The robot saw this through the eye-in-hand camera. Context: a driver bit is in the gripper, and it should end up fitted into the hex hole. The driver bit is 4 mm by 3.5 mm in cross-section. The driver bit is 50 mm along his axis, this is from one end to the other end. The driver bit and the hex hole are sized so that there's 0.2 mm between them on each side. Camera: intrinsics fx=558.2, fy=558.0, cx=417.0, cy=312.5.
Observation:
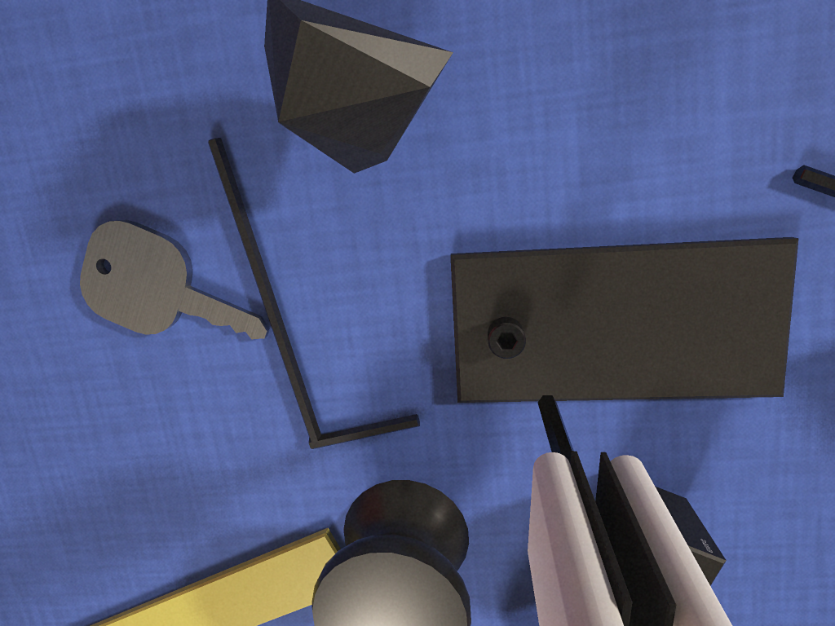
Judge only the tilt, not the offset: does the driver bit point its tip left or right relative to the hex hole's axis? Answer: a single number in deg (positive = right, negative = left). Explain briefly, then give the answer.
Tip at [547, 402]
20 mm back along its center line: [563, 452]
If it were straight, that would be at [560, 446]
The difference has a component of 1.1 px right
At about 5.75 px/mm, that's 1.1 / 5.75 = 0.2 mm
Its back end leans asin(0.2 / 20) = 1° that way, so its tip points left
=> -1

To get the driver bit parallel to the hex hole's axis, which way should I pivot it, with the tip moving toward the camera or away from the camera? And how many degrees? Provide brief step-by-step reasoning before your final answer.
Tip at [547, 402]
20 mm back along its center line: [563, 452]
If it were straight, that would be at [560, 446]
The difference has a component of 6.0 px away from the camera
At about 5.17 px/mm, that's 6.0 / 5.17 = 1.2 mm
Its back end leans asin(1.2 / 20) = 3° that way, so its tip points toward the camera
=> away, 3°

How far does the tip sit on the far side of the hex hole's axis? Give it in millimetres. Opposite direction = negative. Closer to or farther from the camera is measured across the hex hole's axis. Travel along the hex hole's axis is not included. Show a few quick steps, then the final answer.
Tip at [547, 402], hex hole at [506, 341]
Gap along the axis ≈ 9.0 mm
Pushed straight in, it lands at [542, 386]
Its miss has a component of 51.9 px away from the camera
Scale that way ≈ 4.21 px/mm
Offset = 51.9 / 4.21 = 12.3 mm
=> 12.3

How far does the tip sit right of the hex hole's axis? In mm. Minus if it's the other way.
5.2
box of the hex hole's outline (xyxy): [497, 333, 516, 349]
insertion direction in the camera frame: [0.10, -0.24, 0.97]
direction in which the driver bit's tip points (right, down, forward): [0.08, -0.29, 0.95]
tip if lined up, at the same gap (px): [509, 353]
